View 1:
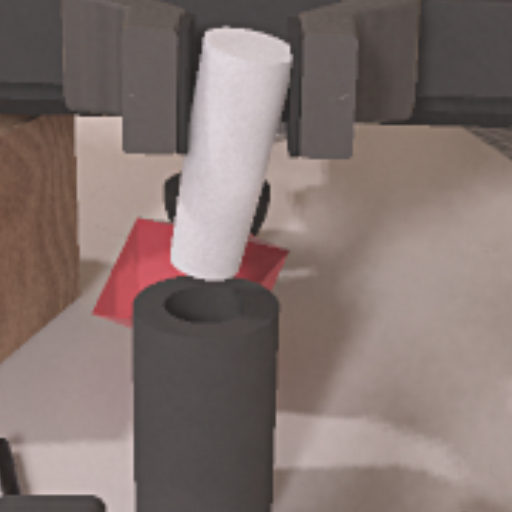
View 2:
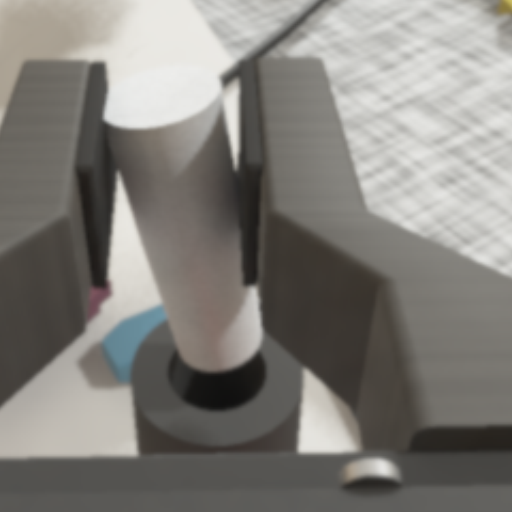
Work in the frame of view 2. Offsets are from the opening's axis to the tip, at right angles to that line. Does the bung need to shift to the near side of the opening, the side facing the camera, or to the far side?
far
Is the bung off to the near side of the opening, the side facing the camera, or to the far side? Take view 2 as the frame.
near
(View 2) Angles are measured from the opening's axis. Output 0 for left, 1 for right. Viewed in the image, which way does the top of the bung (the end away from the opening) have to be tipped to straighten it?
1
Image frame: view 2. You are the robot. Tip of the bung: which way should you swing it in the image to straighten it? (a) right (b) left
b
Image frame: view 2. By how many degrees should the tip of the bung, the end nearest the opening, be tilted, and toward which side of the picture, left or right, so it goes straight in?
10° to the left
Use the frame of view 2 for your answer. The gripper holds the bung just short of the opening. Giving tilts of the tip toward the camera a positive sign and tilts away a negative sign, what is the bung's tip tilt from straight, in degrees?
+5°
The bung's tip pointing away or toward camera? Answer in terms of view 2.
toward
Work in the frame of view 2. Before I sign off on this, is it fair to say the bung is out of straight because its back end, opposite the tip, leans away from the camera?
Yes
